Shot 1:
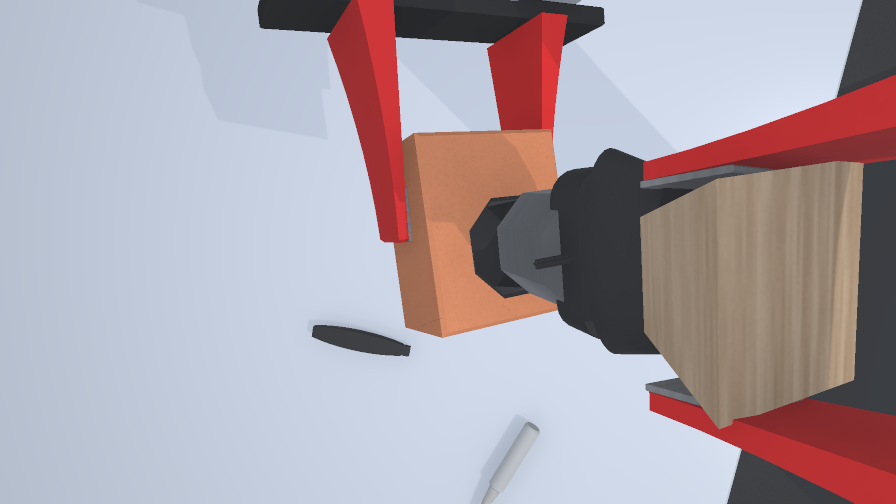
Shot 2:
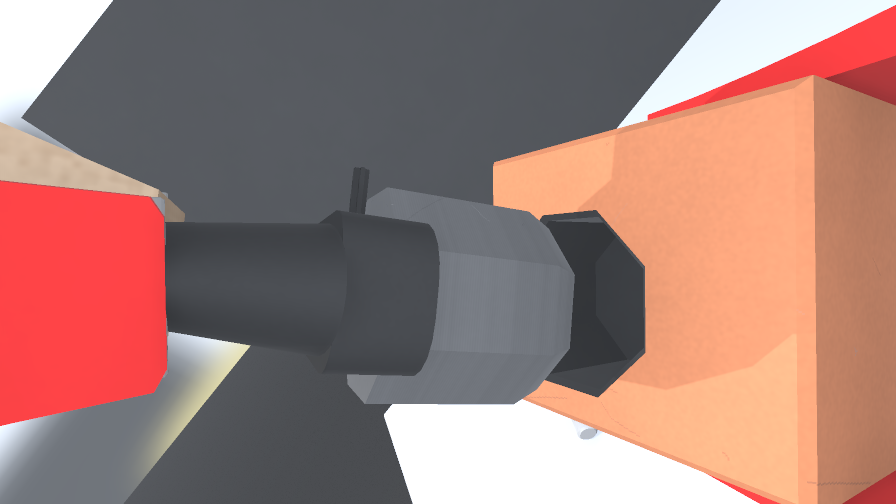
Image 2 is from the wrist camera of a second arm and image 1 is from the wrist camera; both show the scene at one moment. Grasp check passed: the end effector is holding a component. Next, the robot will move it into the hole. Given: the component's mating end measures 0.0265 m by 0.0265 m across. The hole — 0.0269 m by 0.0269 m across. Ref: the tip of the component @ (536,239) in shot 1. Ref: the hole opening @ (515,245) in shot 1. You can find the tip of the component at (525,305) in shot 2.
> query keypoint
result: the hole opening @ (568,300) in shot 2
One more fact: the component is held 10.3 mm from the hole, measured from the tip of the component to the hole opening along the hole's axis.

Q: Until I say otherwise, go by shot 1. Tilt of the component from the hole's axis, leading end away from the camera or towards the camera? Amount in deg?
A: away, 7 degrees
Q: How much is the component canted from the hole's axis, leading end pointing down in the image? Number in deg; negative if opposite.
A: -9
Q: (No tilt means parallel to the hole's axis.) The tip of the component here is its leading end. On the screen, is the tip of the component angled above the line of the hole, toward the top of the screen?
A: Yes
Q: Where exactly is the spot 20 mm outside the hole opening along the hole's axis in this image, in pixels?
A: (560,241)
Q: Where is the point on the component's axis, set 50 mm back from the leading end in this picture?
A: (688,269)
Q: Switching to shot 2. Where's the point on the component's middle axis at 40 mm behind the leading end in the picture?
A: (241,281)
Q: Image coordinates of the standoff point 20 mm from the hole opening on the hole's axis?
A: (466,308)
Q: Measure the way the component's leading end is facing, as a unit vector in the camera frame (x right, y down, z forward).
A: [0.93, 0.12, 0.36]
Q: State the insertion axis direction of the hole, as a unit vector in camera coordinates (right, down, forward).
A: [0.86, -0.01, 0.50]
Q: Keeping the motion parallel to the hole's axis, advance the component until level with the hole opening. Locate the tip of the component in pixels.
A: (574,301)
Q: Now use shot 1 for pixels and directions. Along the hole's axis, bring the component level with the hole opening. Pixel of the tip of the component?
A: (514,241)
